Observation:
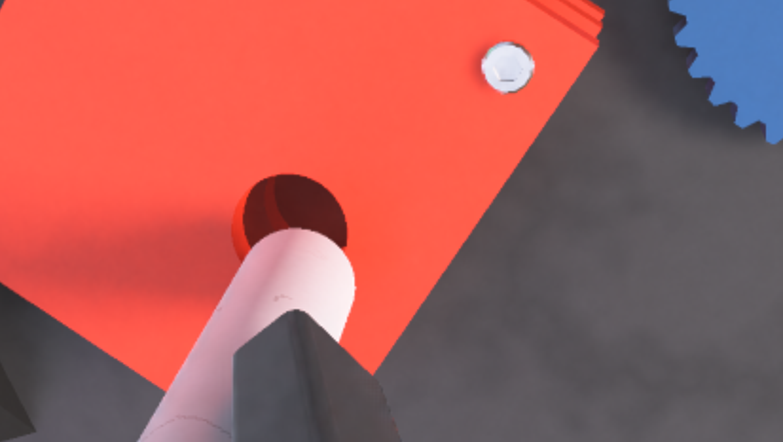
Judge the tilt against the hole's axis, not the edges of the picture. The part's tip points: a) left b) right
a

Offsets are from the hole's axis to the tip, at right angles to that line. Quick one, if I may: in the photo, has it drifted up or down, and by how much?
Down, 3 mm

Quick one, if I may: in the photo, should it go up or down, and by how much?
Up, 3 mm

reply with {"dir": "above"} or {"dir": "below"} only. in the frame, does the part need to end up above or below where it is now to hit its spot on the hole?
{"dir": "above"}

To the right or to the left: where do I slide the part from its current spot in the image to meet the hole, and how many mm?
To the left, 2 mm

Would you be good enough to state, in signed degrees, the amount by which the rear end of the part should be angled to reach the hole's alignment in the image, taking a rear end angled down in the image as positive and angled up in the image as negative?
-3.0°

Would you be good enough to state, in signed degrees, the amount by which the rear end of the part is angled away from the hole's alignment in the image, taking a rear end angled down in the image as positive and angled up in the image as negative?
+3.0°
